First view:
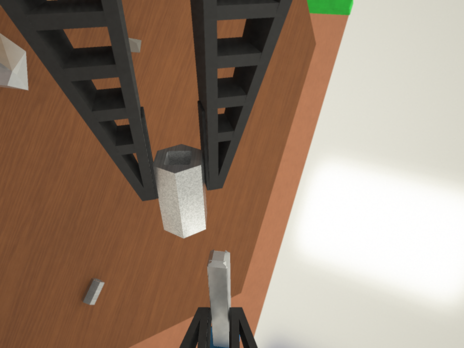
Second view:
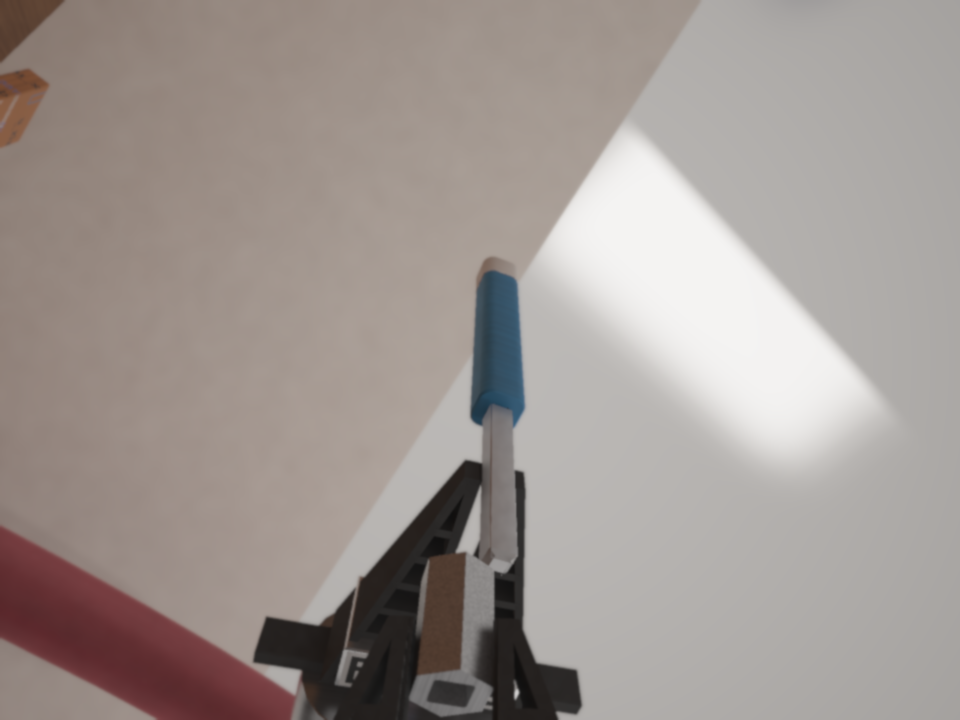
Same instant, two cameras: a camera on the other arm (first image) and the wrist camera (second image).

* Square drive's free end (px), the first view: (218, 256)
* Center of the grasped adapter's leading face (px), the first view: (186, 221)
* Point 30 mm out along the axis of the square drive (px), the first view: (214, 176)
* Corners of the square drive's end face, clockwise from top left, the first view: (211, 248), (228, 250), (225, 263), (208, 262)
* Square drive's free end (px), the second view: (498, 565)
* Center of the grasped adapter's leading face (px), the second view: (457, 574)
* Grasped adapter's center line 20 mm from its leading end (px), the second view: (451, 675)
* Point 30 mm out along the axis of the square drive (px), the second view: (498, 710)
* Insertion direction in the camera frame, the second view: [0.02, -0.56, 0.83]
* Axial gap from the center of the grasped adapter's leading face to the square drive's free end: 8.8 mm
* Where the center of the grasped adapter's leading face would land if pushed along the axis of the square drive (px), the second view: (459, 537)
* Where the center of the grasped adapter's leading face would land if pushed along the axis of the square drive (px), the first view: (188, 241)
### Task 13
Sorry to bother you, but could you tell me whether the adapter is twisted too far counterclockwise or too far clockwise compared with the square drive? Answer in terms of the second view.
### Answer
Counterclockwise
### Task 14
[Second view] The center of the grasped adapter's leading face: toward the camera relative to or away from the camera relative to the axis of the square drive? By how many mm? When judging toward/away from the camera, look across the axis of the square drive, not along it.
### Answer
Toward, 8.1 mm
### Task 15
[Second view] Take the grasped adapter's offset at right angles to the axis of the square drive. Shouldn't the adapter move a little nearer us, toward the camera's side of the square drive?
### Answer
No
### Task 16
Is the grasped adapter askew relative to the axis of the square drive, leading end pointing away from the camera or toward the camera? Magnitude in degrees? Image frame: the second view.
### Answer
0°
